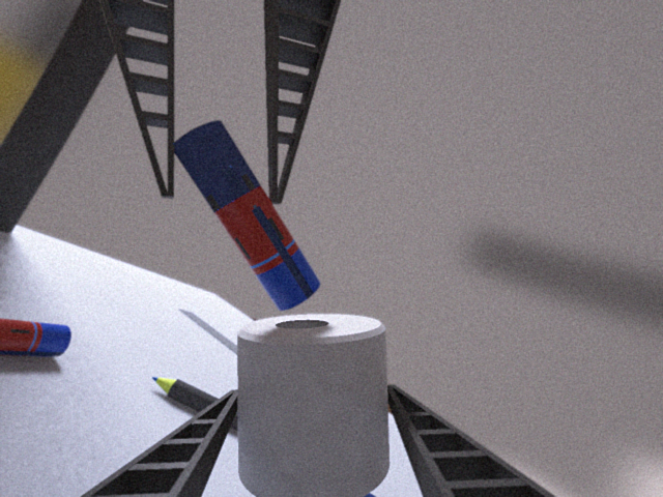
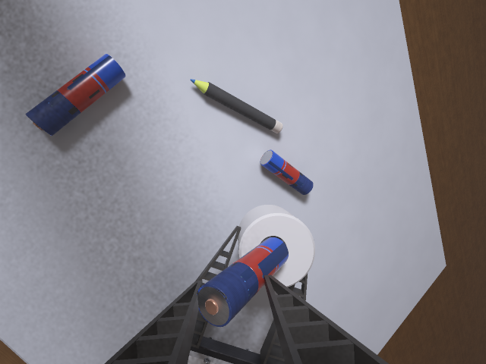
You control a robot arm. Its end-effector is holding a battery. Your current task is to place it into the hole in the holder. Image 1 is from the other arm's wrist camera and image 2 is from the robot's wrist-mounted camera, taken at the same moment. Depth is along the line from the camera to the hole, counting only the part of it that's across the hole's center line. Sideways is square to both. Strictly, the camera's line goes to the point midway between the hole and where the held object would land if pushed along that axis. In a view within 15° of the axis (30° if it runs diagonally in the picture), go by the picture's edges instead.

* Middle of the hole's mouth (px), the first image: [302, 323]
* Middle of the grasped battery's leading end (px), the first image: [299, 295]
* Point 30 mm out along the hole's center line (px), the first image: [300, 240]
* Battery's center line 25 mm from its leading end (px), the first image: [263, 238]
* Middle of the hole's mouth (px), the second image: [272, 250]
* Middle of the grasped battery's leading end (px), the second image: [275, 251]
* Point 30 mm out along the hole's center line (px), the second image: [281, 266]
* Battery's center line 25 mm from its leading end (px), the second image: [256, 267]
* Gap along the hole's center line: 9.9 mm
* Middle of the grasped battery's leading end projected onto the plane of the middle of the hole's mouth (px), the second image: [272, 246]
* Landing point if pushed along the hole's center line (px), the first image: [300, 322]
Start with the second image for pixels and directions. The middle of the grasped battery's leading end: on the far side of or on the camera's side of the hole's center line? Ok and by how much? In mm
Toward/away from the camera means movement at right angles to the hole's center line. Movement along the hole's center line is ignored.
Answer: 2.1 mm to the camera's side
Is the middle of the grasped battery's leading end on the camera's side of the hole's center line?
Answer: Yes
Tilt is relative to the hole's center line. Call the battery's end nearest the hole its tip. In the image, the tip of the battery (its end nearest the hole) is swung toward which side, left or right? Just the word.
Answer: right
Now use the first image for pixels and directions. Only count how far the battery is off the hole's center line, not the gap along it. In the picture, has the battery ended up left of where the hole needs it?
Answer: Yes
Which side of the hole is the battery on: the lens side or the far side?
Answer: the far side
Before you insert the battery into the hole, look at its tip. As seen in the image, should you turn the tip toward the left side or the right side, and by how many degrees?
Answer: The left side, 30 degrees
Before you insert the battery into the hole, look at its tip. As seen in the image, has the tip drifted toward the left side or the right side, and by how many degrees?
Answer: The right side, 30 degrees
